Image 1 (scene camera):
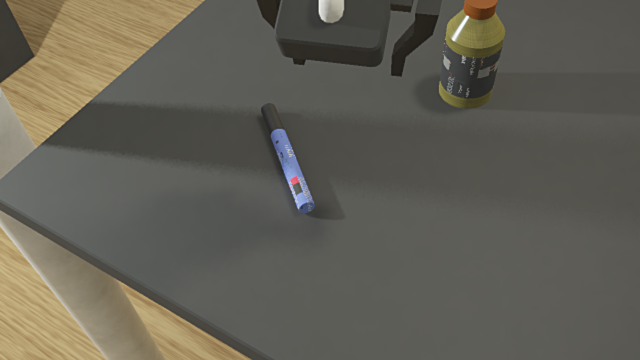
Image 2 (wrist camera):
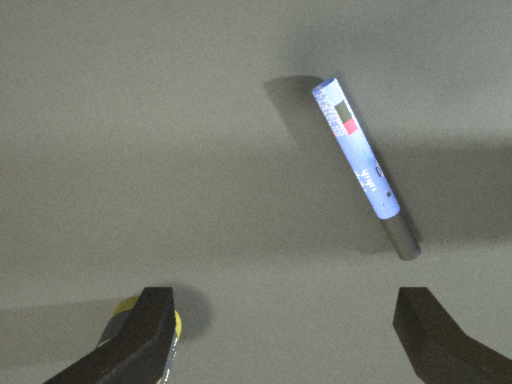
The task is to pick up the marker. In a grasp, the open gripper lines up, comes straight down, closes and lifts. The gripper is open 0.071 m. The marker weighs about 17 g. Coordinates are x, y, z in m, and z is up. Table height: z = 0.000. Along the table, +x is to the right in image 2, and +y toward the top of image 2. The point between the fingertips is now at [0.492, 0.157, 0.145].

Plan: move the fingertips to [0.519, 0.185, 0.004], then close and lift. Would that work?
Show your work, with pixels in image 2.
Open fingertips: [257, 122] and [367, 123]
Their height above the table: 0.004 m
Way in: clear.
The fingers overlap it by 0.012 m from their tips.
Width at the pads: 0.033 m
Once gripped, the pads press on it head-on.
Weight: about 17 g
Center of mass: [371, 177], 0.042 m horizontally from the middle of where it's gripped
The pads can hold that.
Answer: Yes

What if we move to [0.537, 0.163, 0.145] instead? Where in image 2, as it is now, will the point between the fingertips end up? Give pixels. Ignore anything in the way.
[427, 291]

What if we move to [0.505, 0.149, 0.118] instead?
[312, 276]

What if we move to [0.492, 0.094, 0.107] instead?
[275, 356]

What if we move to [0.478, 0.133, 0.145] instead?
[242, 361]

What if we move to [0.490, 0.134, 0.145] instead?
[277, 360]

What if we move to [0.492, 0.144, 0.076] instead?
[274, 235]

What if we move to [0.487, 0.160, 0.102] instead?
[265, 231]

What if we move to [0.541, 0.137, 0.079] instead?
[371, 249]
